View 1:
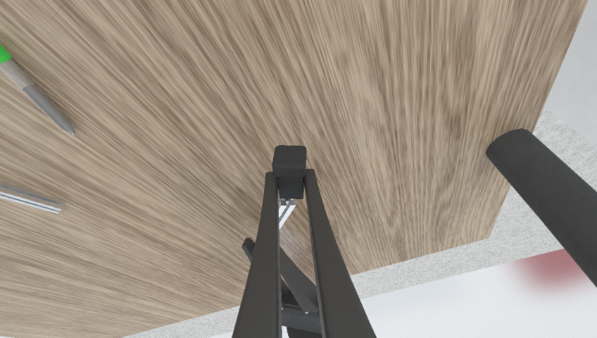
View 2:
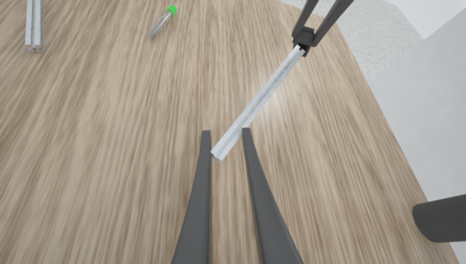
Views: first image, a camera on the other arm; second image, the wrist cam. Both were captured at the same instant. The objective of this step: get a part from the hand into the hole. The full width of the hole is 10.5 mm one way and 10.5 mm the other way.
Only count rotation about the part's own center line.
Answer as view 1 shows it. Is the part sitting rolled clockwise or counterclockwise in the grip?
Counterclockwise
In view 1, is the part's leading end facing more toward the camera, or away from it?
Toward
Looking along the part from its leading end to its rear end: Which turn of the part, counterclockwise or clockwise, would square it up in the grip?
Clockwise
